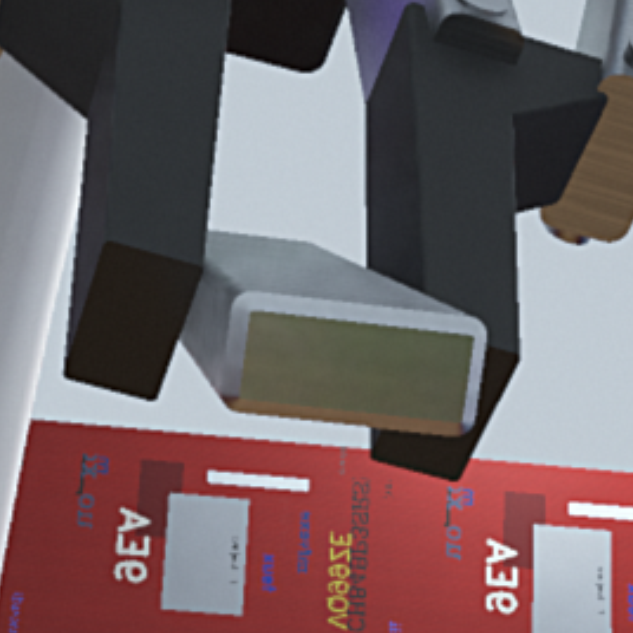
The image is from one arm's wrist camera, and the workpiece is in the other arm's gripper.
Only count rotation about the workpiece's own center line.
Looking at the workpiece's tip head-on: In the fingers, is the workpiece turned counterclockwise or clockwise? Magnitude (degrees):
8.7° counterclockwise
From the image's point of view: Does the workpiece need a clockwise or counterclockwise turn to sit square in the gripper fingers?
Clockwise
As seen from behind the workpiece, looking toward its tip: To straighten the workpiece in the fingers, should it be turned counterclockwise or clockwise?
Counterclockwise
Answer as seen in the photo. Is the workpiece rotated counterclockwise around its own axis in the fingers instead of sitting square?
Yes
